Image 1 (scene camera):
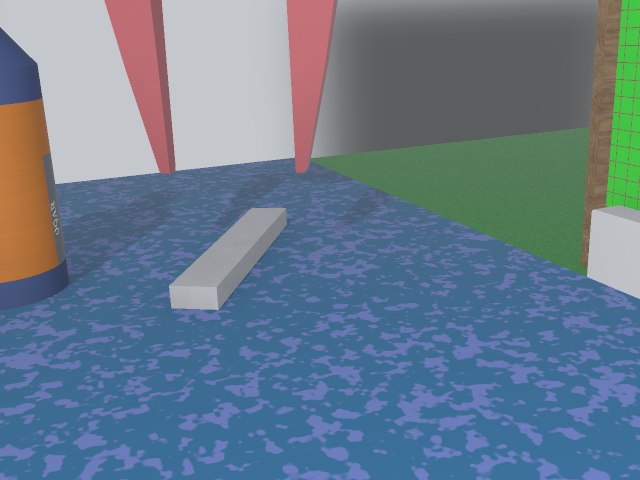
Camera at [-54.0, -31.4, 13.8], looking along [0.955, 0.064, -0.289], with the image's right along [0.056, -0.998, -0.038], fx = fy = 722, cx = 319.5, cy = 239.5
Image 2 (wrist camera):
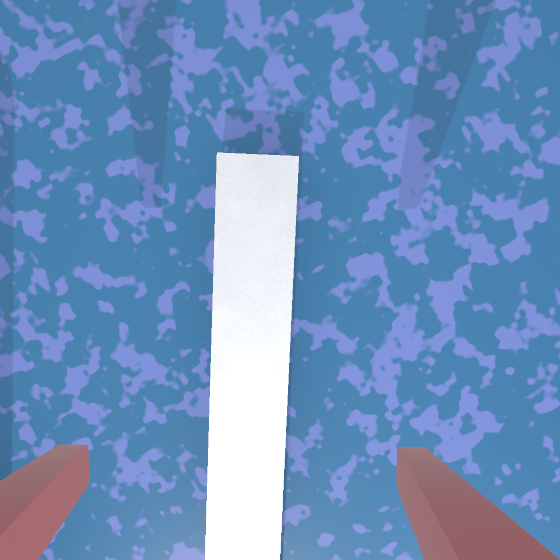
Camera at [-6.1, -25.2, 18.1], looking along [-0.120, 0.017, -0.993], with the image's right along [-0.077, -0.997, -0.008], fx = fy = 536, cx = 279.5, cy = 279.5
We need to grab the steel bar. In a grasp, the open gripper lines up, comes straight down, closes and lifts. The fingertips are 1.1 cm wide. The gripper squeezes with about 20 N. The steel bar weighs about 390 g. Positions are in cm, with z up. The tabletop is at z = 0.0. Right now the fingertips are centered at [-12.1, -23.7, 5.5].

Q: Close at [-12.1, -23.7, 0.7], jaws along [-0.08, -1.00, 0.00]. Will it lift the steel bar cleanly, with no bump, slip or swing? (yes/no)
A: yes
